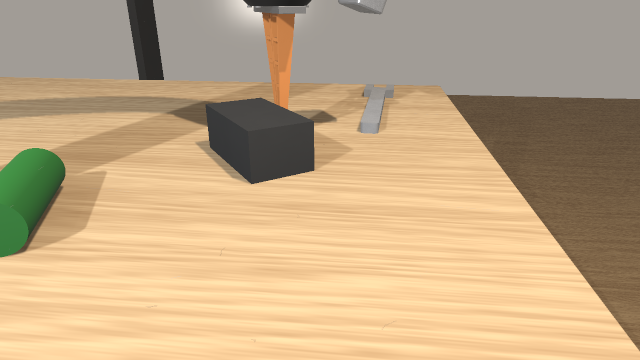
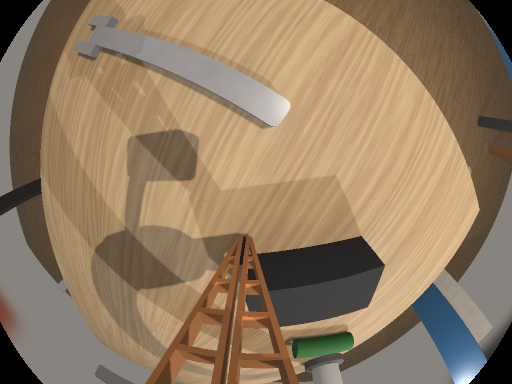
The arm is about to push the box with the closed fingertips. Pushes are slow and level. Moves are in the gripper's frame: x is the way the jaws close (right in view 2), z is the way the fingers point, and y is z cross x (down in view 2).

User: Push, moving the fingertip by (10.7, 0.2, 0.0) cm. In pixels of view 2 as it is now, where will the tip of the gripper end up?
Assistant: (368, 237)

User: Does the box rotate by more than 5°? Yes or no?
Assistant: No

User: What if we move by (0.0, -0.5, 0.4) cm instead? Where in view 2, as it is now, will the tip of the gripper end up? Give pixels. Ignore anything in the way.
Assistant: (245, 231)

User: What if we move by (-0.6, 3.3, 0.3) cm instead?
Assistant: (239, 267)

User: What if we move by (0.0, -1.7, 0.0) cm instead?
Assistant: (244, 219)

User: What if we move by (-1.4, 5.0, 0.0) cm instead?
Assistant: (230, 281)
